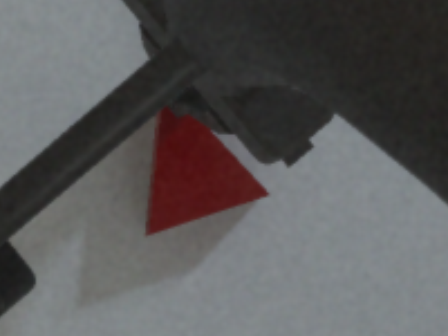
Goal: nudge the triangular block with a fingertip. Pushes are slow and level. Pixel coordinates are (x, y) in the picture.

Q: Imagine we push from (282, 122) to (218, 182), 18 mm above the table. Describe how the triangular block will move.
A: It slides, and turns clockwise by about 25° (seen from above).
